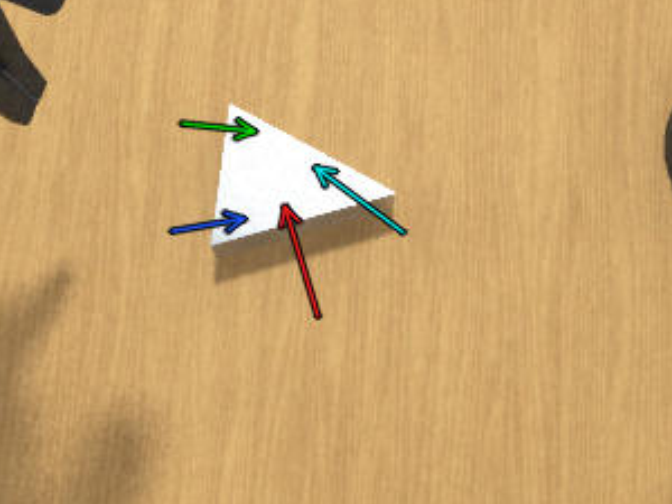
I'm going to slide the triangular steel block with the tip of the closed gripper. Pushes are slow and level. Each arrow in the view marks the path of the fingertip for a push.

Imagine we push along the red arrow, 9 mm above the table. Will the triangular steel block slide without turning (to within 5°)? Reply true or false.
true
